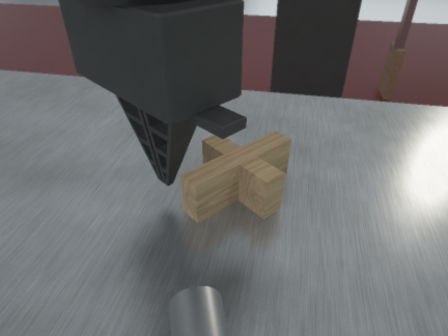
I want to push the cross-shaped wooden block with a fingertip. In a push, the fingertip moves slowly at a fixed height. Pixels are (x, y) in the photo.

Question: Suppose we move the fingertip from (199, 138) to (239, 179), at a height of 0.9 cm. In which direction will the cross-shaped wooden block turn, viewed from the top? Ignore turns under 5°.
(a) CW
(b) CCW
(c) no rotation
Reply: c
